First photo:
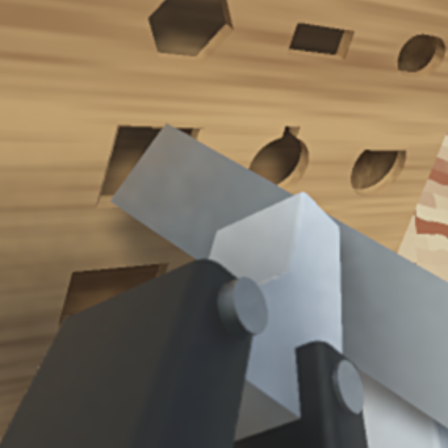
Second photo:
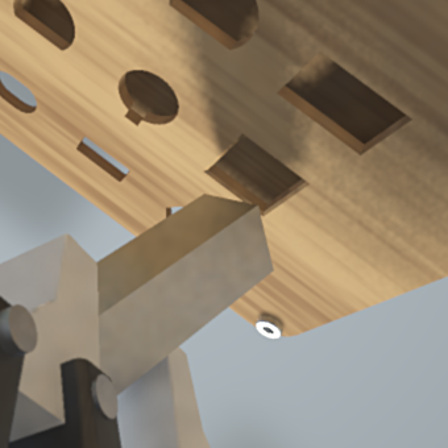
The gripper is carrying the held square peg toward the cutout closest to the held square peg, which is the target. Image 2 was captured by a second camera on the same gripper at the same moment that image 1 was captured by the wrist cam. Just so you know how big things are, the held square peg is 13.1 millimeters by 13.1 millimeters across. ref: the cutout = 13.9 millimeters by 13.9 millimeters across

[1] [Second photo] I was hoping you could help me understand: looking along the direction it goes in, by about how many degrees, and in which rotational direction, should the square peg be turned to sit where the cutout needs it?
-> 35° counterclockwise
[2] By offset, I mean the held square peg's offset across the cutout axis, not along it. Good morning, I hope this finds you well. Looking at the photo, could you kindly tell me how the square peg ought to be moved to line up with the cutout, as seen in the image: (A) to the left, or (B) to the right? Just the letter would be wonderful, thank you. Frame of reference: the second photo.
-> A
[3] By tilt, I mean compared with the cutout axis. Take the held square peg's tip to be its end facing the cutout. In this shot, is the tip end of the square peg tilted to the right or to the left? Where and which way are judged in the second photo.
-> It's tilted to the right.
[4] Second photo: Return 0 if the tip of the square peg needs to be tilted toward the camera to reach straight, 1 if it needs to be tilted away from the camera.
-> 0
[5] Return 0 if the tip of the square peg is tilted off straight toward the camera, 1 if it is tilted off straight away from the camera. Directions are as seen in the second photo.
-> 1
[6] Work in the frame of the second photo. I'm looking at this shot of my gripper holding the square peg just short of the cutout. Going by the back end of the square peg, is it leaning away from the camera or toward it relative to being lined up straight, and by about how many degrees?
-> Toward the camera, 3°
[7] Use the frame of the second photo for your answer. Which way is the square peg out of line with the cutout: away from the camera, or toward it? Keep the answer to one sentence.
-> It is out of line away from the camera.
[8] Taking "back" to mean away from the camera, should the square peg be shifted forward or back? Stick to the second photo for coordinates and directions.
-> forward
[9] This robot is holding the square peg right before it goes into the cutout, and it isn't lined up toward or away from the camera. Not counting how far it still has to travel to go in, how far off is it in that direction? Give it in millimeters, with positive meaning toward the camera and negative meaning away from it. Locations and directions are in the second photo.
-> -5 mm
